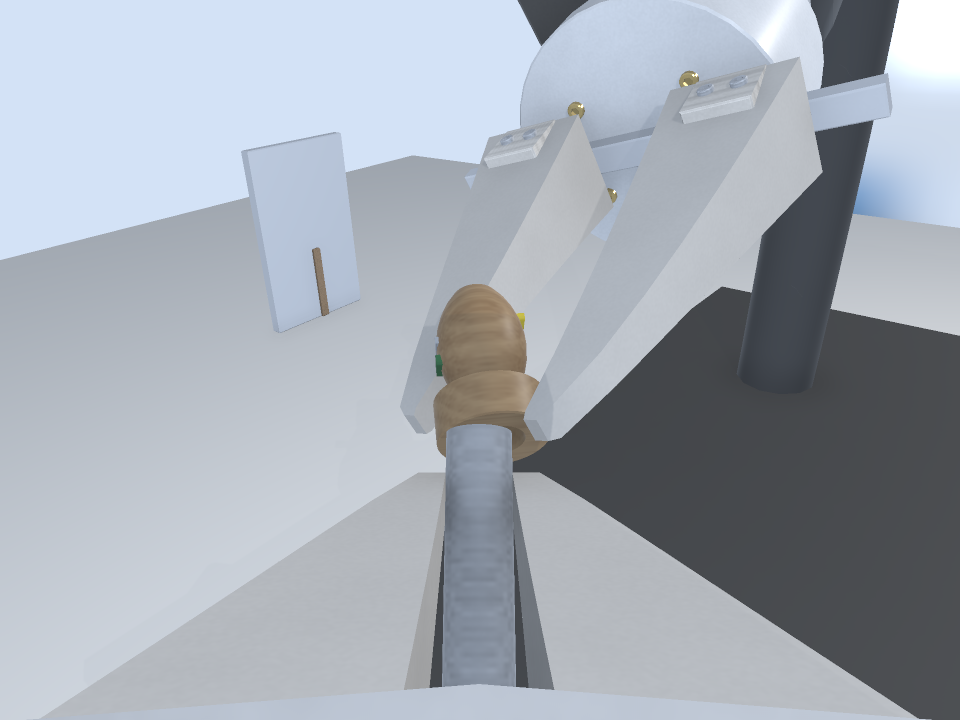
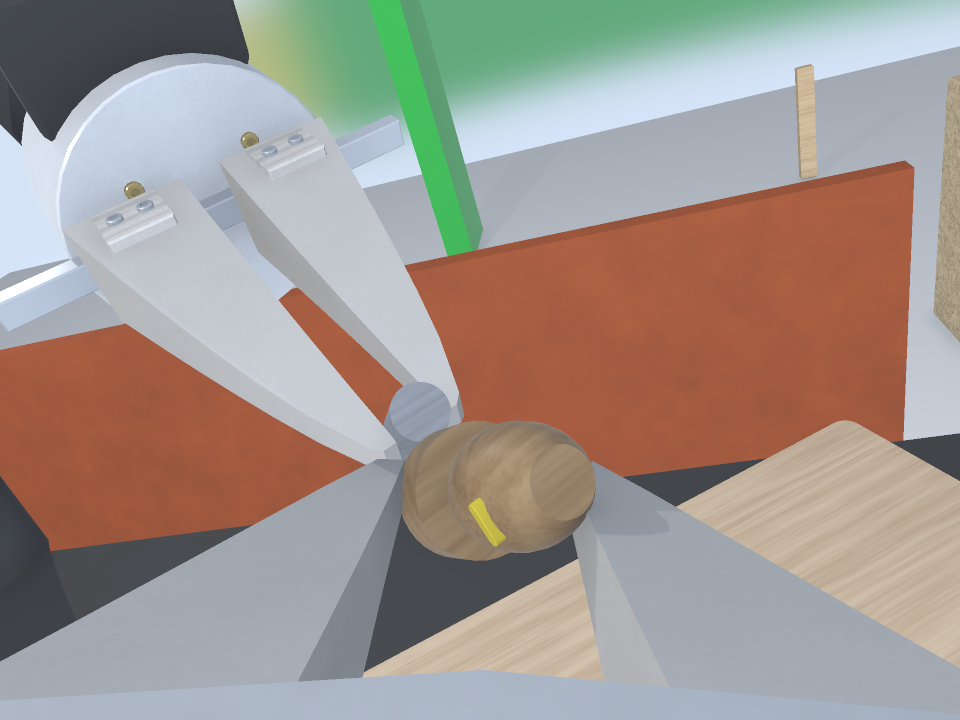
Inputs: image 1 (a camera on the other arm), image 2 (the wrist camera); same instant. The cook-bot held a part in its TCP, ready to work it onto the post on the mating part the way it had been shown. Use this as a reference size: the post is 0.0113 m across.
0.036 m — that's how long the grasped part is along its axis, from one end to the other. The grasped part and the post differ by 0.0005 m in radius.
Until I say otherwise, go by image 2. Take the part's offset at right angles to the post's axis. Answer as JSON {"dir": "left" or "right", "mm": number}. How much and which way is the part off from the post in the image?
{"dir": "right", "mm": 6.8}

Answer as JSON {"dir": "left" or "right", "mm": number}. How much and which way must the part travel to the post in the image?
{"dir": "left", "mm": 6.8}

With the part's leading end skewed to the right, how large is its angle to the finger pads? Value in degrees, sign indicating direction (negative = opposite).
-24

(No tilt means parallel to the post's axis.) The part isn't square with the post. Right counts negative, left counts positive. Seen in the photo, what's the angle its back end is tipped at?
-12°

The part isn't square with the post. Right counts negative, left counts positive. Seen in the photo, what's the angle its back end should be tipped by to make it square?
12°

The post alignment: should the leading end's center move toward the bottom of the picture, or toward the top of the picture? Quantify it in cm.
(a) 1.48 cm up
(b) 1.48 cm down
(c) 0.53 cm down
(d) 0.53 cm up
a

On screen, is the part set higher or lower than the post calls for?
lower

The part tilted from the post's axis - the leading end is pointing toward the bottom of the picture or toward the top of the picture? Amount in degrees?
up, 6 degrees

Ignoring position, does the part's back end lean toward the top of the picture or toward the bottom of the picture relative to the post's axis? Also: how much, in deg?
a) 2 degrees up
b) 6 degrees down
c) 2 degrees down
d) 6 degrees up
b
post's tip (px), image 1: [479, 433]
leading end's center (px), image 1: [494, 441]
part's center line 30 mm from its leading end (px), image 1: [477, 318]
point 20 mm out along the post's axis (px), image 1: [479, 327]
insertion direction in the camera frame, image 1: [0.00, 0.93, -0.36]
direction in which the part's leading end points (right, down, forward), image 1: [0.11, 0.83, -0.54]
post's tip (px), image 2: [420, 411]
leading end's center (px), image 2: [459, 491]
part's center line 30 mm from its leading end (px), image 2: [542, 483]
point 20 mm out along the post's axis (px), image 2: [436, 379]
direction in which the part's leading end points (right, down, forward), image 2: [-0.40, 0.19, 0.89]
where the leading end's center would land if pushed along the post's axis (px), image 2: [456, 493]
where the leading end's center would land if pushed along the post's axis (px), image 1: [494, 456]

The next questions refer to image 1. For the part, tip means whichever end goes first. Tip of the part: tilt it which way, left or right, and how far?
7° to the left

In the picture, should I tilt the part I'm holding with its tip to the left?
Yes
